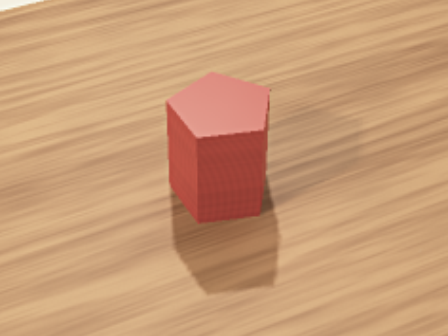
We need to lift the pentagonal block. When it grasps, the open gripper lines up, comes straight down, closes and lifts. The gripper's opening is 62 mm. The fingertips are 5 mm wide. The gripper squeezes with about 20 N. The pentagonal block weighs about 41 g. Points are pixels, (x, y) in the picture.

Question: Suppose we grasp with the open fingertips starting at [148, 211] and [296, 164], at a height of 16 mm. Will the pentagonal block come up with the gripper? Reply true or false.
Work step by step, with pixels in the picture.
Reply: Way in: clear.
The fingers overlap it by 28 mm from their tips.
Width at the pads: 30 mm
Once gripped, the pads press on it about 20° from head-on.
Weight: about 41 g
Center of mass: [221, 149], 15 mm horizontally from the middle of where it's gripped
The pads can hold that.
Answer: true
